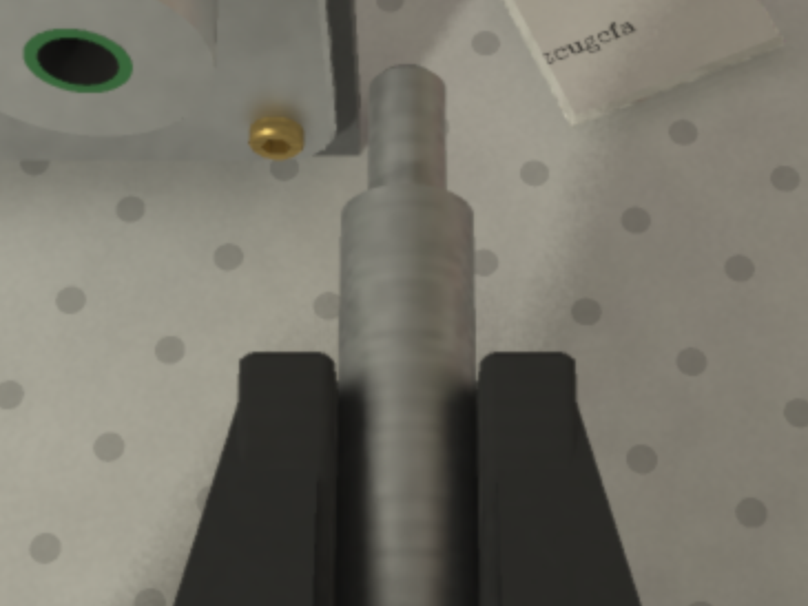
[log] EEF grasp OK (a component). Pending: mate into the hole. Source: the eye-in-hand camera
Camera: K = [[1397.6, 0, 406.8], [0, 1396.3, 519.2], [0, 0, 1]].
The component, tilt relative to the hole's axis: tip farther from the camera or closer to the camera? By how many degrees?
0.0°
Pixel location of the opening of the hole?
[78, 61]
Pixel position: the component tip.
[407, 79]
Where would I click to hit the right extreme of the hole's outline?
[119, 64]
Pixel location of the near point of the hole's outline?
[74, 37]
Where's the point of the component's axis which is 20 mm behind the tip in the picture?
[407, 338]
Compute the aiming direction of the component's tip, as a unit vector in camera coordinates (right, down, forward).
[0.00, -0.96, 0.29]
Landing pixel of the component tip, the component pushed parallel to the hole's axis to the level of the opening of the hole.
[407, 66]
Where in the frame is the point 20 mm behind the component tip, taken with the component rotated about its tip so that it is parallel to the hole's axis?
[407, 338]
